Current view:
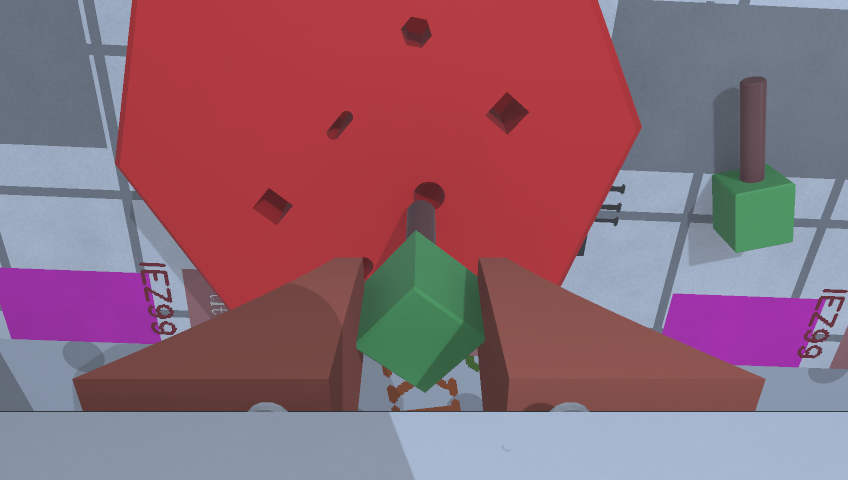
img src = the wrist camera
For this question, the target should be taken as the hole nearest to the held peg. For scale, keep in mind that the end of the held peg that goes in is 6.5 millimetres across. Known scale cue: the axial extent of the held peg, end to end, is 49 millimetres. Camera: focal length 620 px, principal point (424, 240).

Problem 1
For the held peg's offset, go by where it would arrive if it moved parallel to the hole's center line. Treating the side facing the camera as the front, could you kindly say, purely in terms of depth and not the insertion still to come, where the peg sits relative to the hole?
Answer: Behind it
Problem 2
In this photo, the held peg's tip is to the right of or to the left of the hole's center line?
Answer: left
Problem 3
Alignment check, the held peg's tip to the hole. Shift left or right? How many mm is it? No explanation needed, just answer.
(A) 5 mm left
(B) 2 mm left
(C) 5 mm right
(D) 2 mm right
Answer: D
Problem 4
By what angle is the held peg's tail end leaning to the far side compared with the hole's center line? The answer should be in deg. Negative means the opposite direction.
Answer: +2
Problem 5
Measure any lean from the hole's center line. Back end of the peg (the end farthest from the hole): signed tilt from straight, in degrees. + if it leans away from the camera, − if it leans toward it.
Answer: 2°
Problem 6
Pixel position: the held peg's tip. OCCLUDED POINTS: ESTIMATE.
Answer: (421, 211)
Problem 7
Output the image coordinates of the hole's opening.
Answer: (429, 196)
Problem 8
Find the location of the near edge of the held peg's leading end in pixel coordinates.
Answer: (421, 200)
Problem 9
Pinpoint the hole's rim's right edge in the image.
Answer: (444, 196)
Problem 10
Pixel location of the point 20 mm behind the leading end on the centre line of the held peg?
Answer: (420, 255)
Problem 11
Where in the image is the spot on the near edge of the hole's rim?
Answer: (429, 181)
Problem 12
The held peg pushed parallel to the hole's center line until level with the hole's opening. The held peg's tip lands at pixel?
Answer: (421, 206)
